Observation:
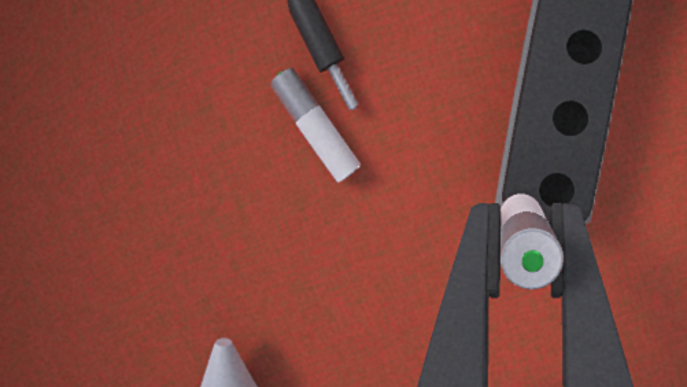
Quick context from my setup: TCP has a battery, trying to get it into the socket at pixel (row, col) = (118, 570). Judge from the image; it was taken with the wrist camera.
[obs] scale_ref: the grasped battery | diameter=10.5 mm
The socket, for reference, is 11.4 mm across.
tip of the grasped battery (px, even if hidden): (520, 214)
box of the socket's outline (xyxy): [552, 100, 588, 136]
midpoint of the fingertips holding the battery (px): (525, 208)
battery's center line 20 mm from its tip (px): (524, 230)
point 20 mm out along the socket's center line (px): (577, 116)
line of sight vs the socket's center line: 5°

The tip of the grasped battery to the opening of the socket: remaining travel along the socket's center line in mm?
Can't tell exactly from nearly end-on: about 27 to 43 mm. A look from the side would help.
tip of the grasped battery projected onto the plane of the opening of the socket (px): (522, 196)
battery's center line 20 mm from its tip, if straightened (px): (519, 230)
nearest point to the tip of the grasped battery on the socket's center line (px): (582, 115)

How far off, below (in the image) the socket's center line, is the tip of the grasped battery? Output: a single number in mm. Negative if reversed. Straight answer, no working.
24.9

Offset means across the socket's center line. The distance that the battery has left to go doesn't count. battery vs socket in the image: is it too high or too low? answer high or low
low

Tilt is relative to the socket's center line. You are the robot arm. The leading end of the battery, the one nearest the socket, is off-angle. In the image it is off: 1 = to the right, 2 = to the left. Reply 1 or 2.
2

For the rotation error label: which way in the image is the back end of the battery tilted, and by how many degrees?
Right, 3°
